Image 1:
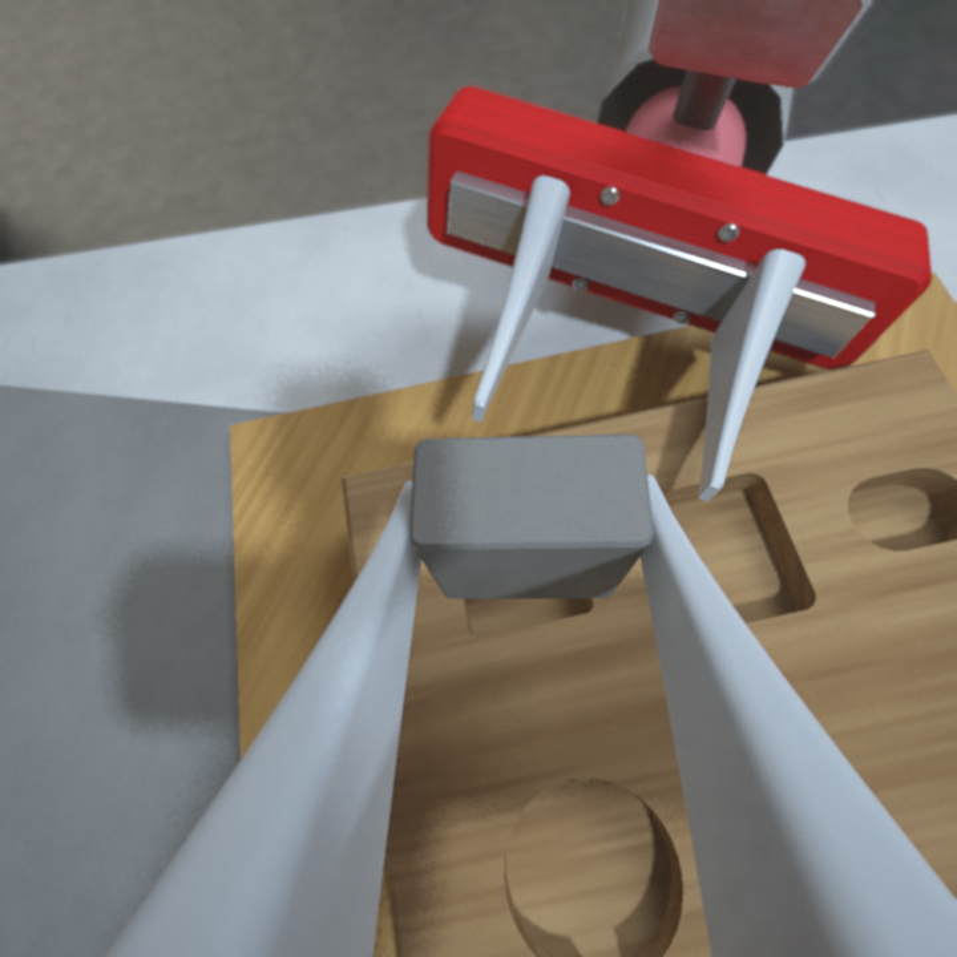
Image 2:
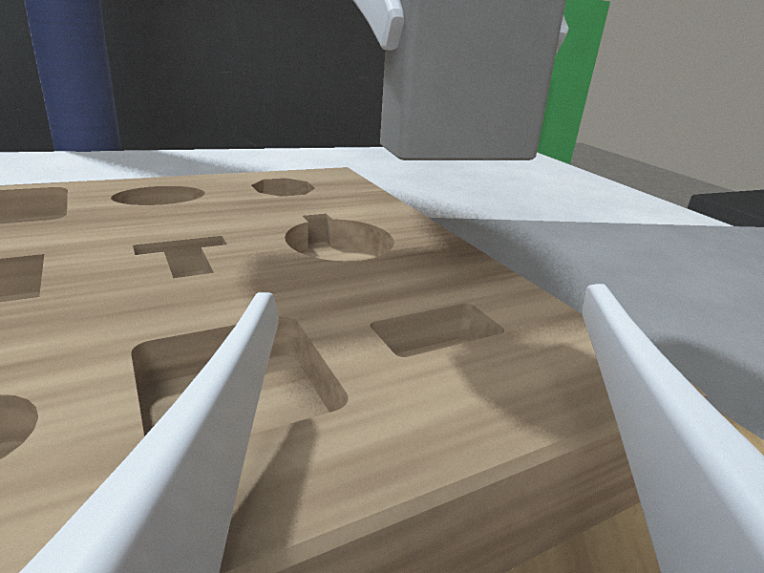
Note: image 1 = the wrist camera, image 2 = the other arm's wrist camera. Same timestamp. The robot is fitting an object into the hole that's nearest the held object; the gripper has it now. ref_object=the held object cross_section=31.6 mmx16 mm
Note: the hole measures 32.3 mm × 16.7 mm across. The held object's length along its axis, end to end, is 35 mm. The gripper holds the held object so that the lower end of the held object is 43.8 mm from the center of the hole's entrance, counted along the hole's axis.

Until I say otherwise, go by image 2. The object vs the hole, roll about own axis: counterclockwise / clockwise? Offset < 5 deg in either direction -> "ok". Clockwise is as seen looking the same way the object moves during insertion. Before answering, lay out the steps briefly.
Across its lower end, its midline runs from (390, 152) to (517, 152)
Matched to the hole, that would run from (396, 155) to (509, 149)
So it's rolled about 12° clockwise
=> clockwise
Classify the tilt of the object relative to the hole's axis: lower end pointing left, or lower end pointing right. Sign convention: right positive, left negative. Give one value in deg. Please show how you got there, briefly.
Lower end at (456, 152)
20 mm back along its center line: (468, 52)
If it were straight, that would be at (470, 53)
The difference has a component of 2.0 px left
At about 4.97 px/mm, that's 2.0 / 4.97 = 0.4 mm
Its top leans asin(0.4 / 20) = 1° that way, so its lower end points right
=> 1
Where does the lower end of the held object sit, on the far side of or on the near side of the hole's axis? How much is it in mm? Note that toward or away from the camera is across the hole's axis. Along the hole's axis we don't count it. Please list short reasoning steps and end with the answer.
Image 2: lower end at (456, 152), hole at (438, 327)
Image 1: lower end at (526, 556), hole at (525, 593)
Let g be the gap along the axis, d the offset away from image 2's camera, and s the offset to the right in image 2
s ≈ -1.6 mm
In image 2 it looks 38.6 mm out along the axis: 0.86 g + 0.51 d = 38.6
In image 1 it looks 6.7 mm out along the axis: 0.21 g - 0.88 d + 0.43 s = 6.7
Solving: g = 43.7 mm, d = 2.0 mm
=> far side, 2.0 mm
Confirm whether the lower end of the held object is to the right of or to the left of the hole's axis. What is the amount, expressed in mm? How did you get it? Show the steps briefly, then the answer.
Lower end at (456, 152), hole at (438, 327)
Gap along the axis ≈ 43.8 mm
Pushed straight in, it lands at (432, 322)
Its miss has a component of 6.4 px left
Scale that way ≈ 3.91 px/mm
Offset = 6.4 / 3.91 = 1.6 mm
=> left, 1.6 mm
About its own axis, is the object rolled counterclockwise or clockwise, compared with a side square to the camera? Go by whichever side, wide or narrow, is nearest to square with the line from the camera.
counterclockwise
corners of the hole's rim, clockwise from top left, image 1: (458, 575), (578, 549), (595, 611), (470, 639)
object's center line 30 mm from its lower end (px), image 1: (528, 502)
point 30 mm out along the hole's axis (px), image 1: (524, 562)
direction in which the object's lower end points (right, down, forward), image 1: [0.07, 0.38, 0.92]
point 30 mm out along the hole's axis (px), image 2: (454, 216)
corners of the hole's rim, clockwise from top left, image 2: (367, 323), (469, 302), (508, 331), (399, 359)
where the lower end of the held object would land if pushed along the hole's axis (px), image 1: (528, 603)
